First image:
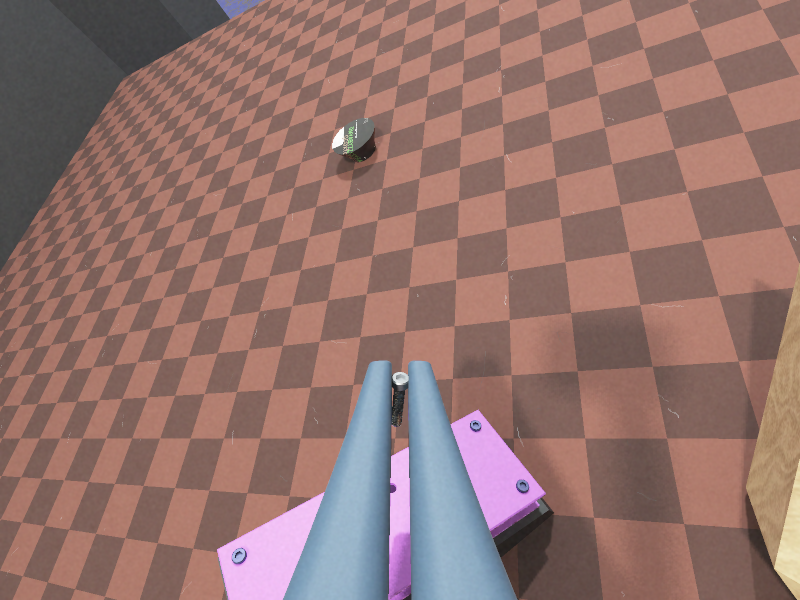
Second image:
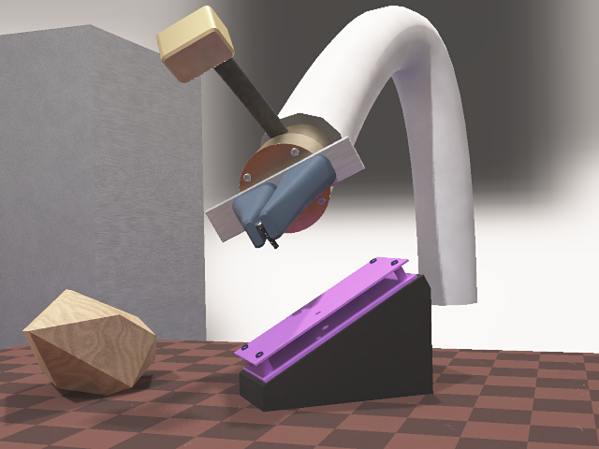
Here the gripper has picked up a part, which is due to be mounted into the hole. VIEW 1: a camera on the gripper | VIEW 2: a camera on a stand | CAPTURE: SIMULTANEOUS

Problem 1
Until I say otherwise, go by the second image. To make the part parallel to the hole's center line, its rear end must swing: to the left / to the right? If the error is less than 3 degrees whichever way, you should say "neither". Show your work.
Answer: Tip at [276, 247]
10 mm back along its center line: [265, 232]
If it were straight, that would be at [267, 230]
The difference has a component of 2.3 px to the left
At about 1.99 px/mm, that's 2.3 / 1.99 = 1.2 mm
Its rear end leans asin(1.2 / 10) = 7° that way, so its tip points to the right
Answer: Right
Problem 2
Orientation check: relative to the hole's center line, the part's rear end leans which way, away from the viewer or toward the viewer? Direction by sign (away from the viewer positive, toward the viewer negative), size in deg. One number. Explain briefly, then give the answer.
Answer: If it were straight, the part would be seen about 80° from end-on
It's seen about 70° from end-on
Its rear end leans 80 - 70 = 10° toward the viewer, so its tip points away from the viewer
Answer: -10
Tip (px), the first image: [396, 422]
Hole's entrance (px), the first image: [391, 487]
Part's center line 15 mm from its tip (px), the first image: [400, 381]
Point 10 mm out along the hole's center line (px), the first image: [391, 474]
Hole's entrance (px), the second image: [317, 313]
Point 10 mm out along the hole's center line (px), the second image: [308, 296]
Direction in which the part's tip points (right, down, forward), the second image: [0.55, 0.77, 0.33]
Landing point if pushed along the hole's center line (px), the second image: [314, 314]
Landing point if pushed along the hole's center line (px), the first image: [396, 487]
